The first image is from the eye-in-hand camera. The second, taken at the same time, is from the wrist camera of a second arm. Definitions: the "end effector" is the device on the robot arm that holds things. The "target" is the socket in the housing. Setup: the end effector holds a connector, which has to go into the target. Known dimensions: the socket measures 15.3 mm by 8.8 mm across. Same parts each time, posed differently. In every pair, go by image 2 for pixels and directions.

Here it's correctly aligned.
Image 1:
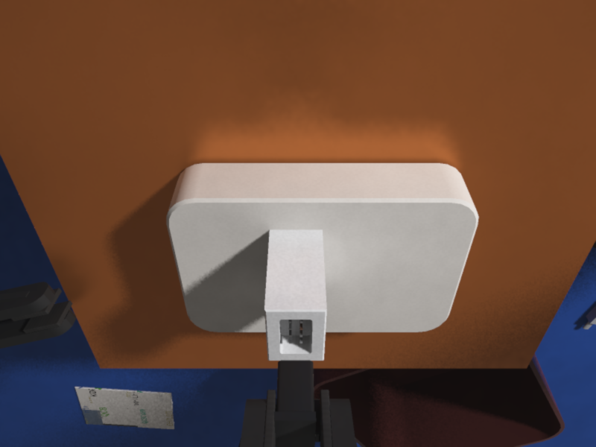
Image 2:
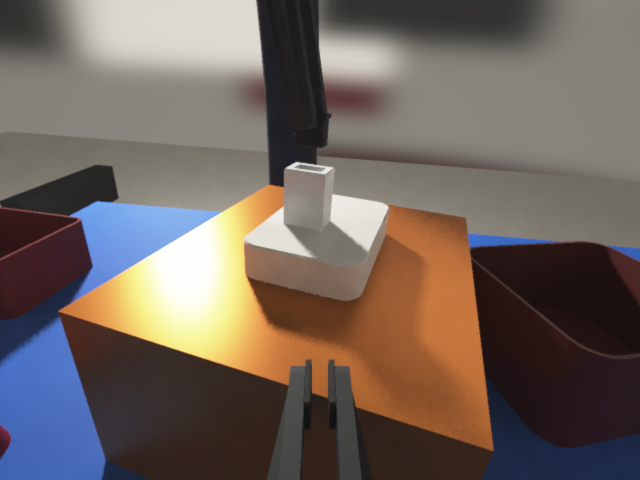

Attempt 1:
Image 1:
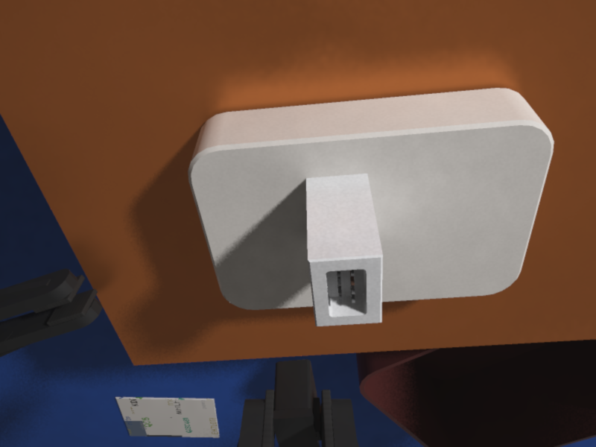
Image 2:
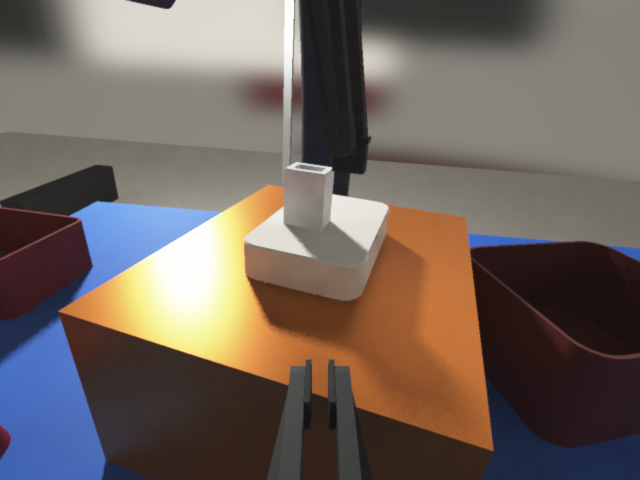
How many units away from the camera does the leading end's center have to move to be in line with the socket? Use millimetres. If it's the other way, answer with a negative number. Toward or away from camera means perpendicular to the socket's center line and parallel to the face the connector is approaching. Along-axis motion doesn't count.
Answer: +19.9

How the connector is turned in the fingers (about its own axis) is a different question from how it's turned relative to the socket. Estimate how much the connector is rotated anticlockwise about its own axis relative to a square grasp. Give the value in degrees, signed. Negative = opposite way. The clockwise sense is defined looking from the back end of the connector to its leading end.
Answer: +7.9

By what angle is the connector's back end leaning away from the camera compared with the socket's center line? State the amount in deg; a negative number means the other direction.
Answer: +0.5

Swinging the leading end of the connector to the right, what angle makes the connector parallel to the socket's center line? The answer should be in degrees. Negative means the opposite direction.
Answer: -1.8

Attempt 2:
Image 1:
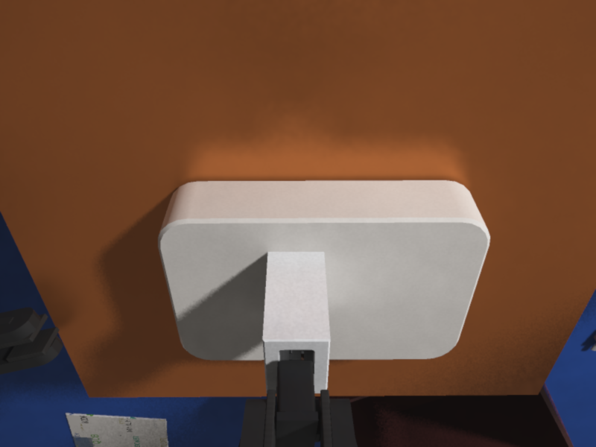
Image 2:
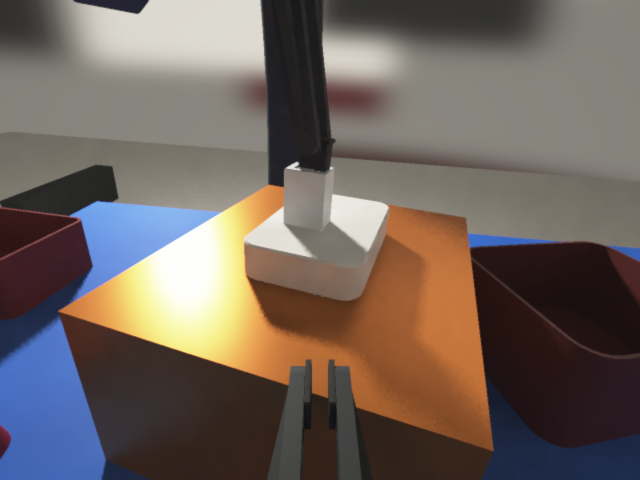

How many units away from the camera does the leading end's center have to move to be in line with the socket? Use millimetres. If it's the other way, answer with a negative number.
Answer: +1.5

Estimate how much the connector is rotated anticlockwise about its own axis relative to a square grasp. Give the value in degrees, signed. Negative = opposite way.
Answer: -2.8

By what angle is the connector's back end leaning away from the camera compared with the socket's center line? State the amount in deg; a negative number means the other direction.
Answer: +0.7

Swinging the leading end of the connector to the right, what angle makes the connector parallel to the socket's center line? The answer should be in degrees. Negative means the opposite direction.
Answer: +2.6

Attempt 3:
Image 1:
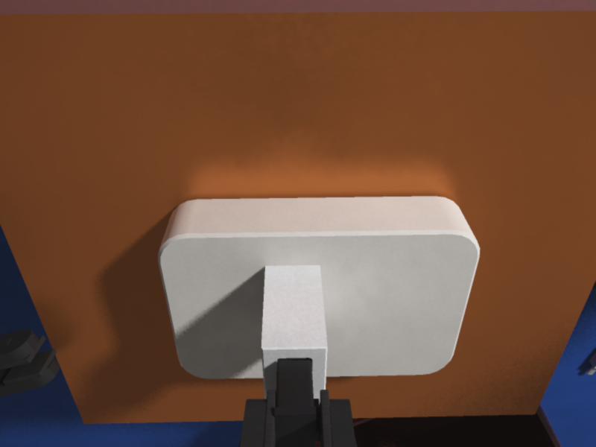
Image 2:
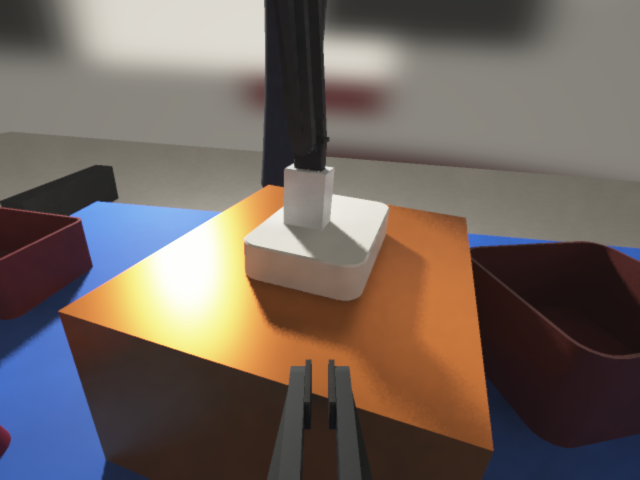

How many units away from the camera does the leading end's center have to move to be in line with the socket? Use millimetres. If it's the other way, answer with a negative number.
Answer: +0.1

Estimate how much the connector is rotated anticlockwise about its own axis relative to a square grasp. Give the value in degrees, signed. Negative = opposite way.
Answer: +0.1

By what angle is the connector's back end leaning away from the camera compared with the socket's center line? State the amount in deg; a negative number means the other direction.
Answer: +0.1

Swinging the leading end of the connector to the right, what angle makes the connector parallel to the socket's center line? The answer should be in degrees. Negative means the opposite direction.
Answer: -0.2
